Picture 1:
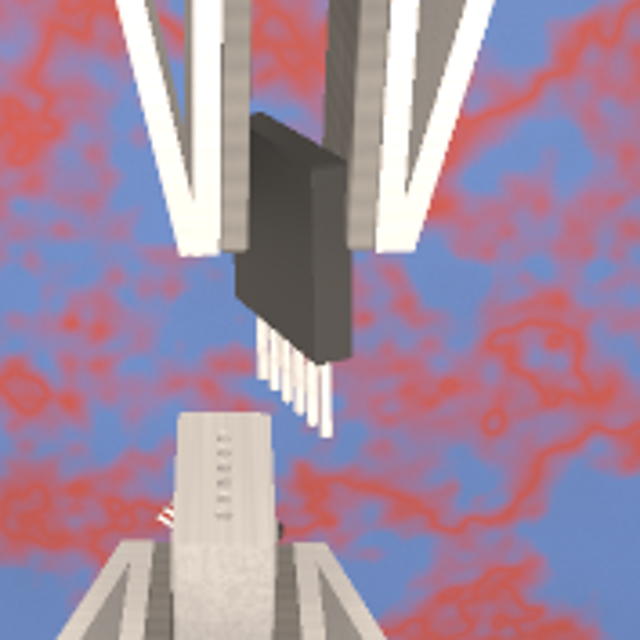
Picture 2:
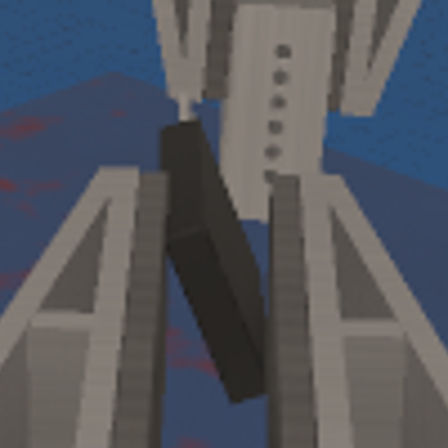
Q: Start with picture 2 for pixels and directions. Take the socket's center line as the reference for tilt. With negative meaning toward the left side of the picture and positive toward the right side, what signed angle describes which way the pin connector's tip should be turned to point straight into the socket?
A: +2.7°
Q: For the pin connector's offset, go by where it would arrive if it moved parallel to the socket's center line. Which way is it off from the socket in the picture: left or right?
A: Left
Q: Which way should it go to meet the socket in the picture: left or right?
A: Right
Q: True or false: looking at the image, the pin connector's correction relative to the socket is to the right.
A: True
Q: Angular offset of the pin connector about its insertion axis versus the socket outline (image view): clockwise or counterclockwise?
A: counterclockwise
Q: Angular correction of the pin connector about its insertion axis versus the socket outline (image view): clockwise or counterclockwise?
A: clockwise
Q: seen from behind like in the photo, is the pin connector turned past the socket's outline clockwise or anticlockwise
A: anticlockwise
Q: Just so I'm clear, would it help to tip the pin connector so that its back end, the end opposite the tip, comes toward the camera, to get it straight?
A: Yes
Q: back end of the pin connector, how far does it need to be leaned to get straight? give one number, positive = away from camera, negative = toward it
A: -3.6°
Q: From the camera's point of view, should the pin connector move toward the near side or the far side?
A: Toward the near side.
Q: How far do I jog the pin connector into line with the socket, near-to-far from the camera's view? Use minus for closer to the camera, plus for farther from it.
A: -1 mm
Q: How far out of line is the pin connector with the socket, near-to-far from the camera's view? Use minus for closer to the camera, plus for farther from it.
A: +1 mm
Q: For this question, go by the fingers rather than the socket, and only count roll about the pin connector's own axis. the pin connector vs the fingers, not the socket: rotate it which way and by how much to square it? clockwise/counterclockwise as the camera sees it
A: clockwise, 20.2°
